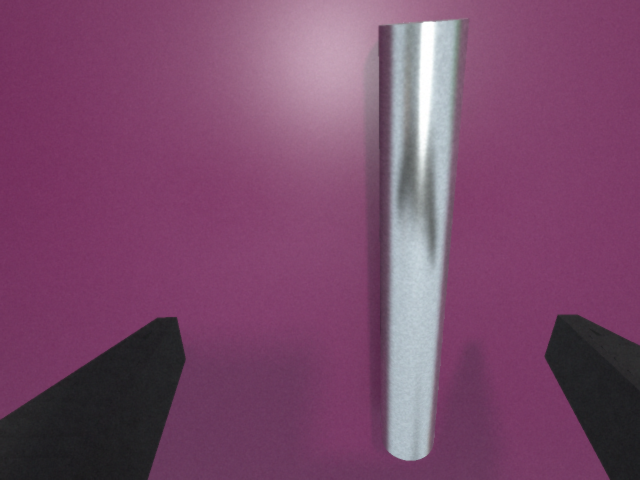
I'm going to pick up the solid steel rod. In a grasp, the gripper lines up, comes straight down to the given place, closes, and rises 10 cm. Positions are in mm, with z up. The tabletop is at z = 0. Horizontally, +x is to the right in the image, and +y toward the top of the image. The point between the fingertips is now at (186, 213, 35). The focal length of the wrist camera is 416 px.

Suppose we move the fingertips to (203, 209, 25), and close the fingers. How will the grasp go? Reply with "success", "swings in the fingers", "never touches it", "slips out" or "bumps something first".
never touches it
